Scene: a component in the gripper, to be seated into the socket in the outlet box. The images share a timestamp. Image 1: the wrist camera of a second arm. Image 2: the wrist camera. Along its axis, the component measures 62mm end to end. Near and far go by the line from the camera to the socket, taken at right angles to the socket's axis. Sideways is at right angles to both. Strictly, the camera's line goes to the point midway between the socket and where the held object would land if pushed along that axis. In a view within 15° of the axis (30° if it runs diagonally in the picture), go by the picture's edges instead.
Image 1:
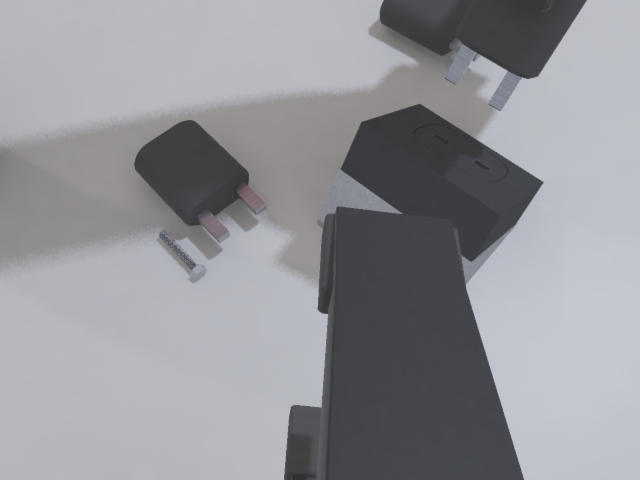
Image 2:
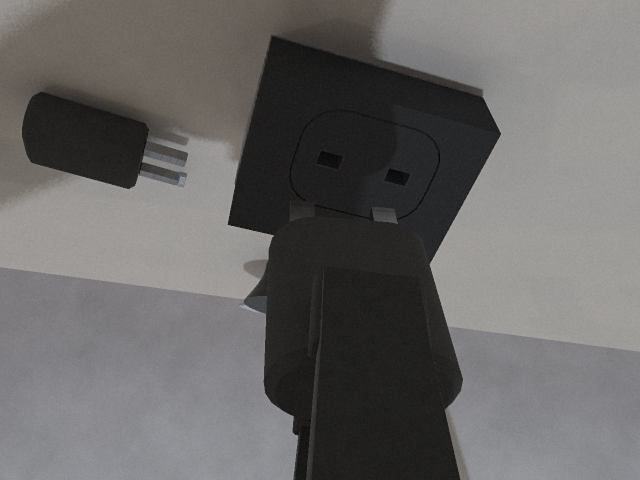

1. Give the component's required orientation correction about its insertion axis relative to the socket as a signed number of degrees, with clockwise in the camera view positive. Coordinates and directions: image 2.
9°
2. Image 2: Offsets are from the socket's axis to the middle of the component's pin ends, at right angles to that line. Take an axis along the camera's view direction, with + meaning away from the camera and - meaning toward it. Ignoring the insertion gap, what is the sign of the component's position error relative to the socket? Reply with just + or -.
-
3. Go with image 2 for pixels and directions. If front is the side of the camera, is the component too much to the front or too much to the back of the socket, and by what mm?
Too much to the front, 3.6 mm.
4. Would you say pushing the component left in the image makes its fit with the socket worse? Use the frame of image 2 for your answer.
Yes
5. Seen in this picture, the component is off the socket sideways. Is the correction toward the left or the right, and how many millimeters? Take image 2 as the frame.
Toward the right, 7.4 mm
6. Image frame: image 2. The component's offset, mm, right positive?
-7.4 mm
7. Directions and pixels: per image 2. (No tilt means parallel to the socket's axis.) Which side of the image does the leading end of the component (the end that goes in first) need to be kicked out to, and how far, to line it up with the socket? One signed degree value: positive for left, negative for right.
-2°
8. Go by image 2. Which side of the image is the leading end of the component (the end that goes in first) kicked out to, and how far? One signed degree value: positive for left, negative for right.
2°
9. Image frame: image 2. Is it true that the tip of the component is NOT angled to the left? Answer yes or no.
no
